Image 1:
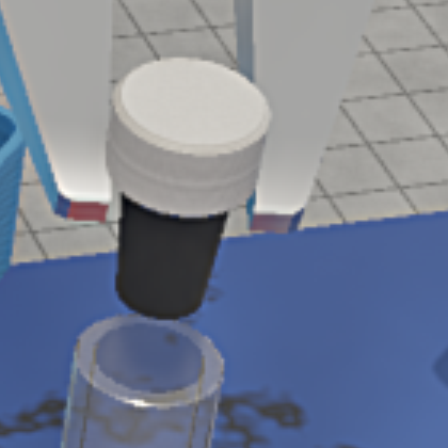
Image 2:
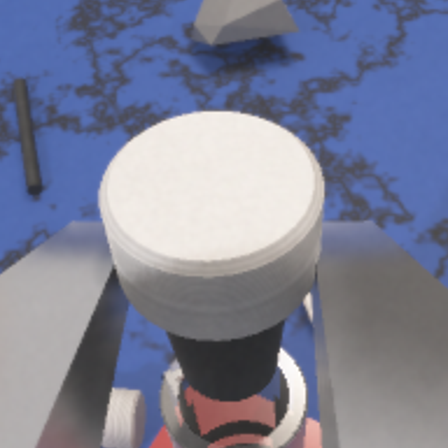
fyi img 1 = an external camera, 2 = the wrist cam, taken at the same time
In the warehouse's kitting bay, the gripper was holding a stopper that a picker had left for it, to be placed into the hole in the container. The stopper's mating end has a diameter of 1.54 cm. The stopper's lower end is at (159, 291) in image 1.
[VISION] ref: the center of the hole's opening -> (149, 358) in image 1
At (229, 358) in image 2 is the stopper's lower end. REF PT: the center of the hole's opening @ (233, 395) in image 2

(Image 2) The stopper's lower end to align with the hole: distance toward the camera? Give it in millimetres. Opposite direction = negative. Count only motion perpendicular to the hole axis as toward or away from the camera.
0.0
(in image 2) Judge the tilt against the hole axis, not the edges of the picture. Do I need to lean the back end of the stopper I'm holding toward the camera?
Yes.
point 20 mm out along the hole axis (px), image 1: (167, 246)
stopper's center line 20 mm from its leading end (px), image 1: (178, 181)
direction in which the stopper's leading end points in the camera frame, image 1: [-0.08, 0.78, 0.62]
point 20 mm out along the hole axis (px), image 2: (225, 329)
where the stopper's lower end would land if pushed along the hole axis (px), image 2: (233, 395)
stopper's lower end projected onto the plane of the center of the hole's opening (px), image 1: (149, 357)
